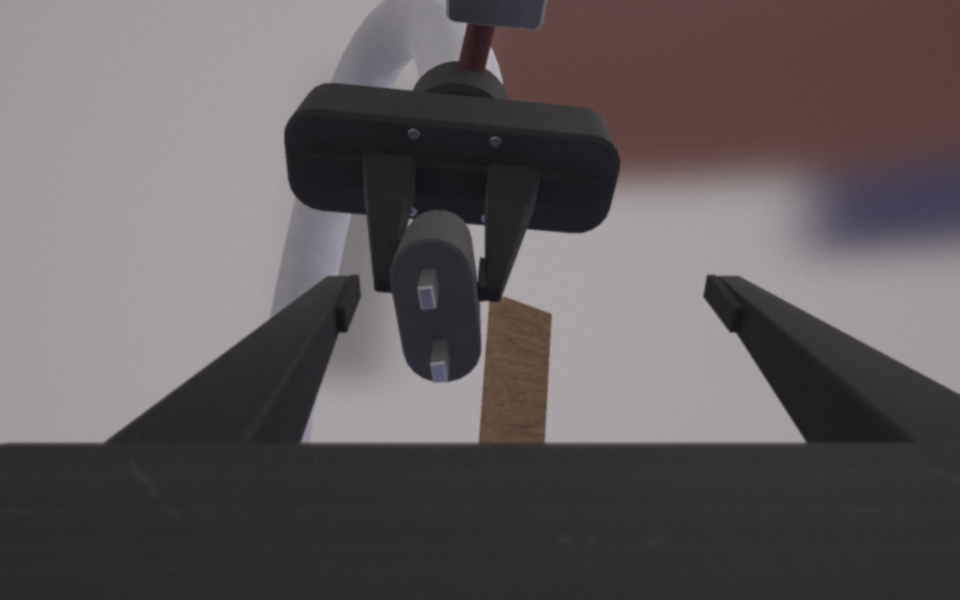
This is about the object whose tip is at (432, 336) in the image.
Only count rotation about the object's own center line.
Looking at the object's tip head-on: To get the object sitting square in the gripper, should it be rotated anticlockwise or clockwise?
Clockwise
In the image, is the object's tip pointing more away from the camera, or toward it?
Toward
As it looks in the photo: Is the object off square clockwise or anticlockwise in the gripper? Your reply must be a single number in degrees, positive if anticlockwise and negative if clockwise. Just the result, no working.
13
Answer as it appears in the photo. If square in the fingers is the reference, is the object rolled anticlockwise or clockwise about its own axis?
Anticlockwise
